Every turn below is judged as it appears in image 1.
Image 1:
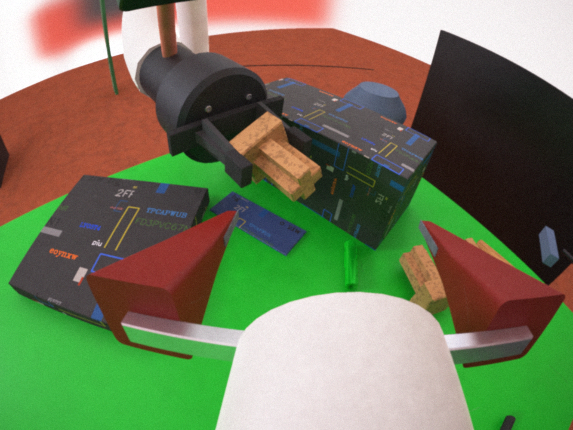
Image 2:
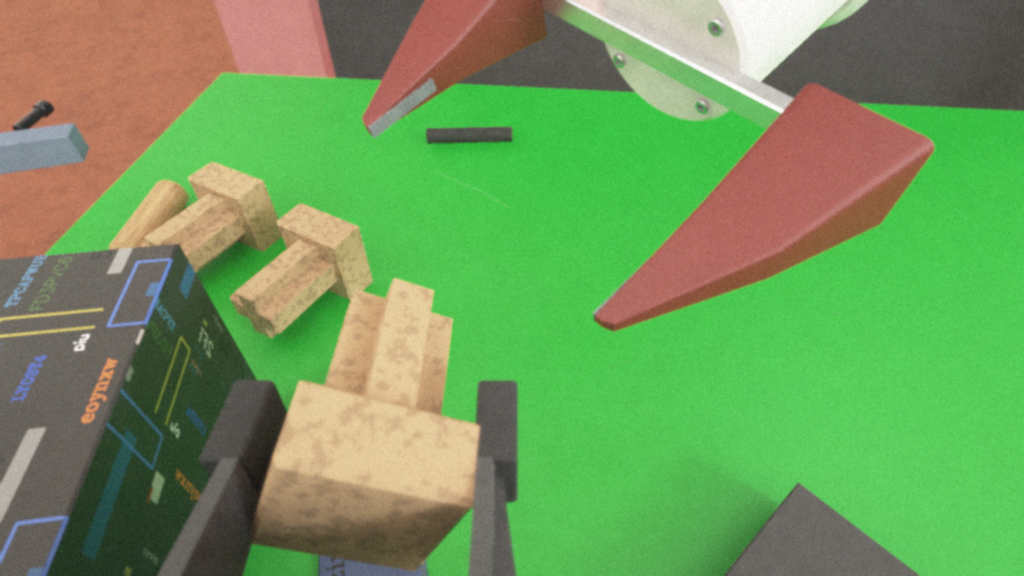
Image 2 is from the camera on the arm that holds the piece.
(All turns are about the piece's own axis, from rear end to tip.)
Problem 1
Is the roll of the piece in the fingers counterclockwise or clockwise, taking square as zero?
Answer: counterclockwise

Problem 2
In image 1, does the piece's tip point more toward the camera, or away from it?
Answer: toward
